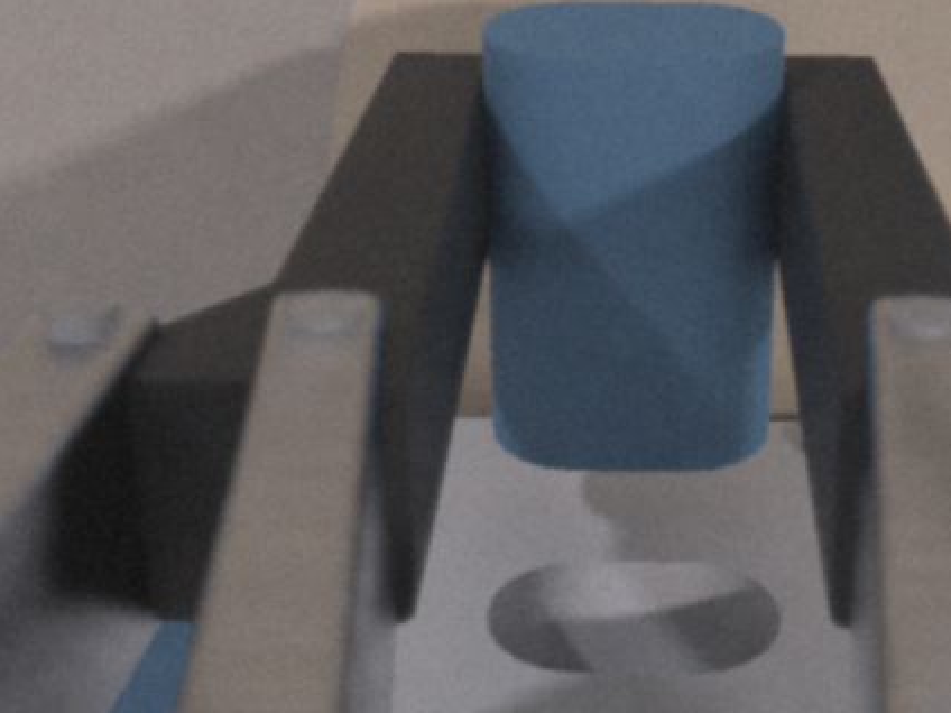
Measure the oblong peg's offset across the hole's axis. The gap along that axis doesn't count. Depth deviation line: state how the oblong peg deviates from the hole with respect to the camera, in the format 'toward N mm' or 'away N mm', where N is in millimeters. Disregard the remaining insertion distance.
away 14.7 mm
